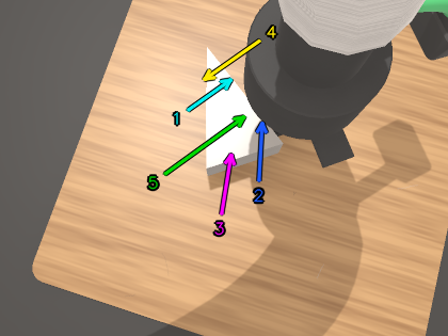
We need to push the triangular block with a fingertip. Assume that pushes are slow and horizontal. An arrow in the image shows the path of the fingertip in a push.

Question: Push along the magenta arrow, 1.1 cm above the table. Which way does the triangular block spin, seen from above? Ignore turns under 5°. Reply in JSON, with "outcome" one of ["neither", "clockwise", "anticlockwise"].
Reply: {"outcome": "neither"}
